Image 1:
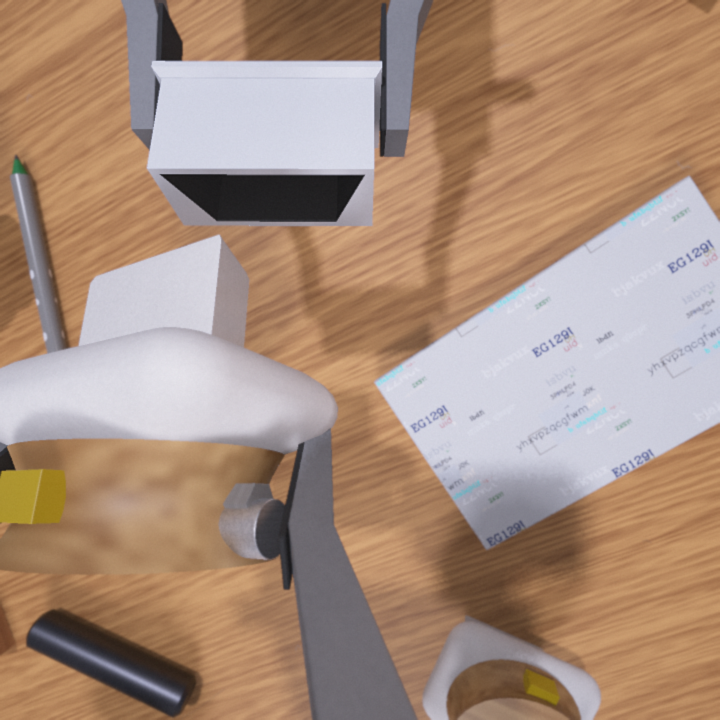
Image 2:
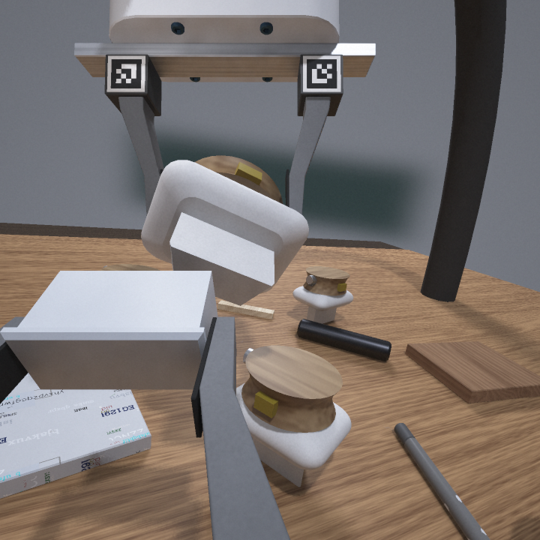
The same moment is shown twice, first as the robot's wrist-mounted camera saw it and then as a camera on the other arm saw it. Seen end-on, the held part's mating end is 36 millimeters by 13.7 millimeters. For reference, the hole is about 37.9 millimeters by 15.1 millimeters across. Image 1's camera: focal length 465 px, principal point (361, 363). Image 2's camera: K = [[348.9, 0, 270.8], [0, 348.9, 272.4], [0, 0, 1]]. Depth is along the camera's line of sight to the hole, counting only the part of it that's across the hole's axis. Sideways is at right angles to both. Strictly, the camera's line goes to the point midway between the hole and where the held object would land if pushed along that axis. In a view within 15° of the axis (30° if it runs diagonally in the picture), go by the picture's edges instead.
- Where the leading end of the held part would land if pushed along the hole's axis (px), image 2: (210, 309)

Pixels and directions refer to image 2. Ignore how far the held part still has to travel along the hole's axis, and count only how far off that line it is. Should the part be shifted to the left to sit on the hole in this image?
Yes
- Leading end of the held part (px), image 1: (179, 271)
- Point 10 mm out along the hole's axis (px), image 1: (266, 244)
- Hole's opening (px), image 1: (270, 199)
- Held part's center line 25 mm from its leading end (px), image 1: (164, 392)
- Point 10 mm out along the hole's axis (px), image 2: (152, 273)
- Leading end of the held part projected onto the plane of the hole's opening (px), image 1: (187, 216)
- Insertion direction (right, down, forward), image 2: [0.00, 0.63, -0.78]

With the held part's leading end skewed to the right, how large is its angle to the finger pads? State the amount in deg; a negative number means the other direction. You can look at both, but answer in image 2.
0
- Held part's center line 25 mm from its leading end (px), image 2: (223, 238)
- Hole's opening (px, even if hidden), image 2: (143, 295)

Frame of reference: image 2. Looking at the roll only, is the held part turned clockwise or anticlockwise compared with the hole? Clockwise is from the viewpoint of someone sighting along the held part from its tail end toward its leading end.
Anticlockwise

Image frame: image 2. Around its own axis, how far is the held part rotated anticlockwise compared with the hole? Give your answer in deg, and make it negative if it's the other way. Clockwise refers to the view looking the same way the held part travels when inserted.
28
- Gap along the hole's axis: 13.0 mm
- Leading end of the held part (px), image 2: (215, 281)
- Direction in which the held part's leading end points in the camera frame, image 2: [0.00, 0.63, -0.78]
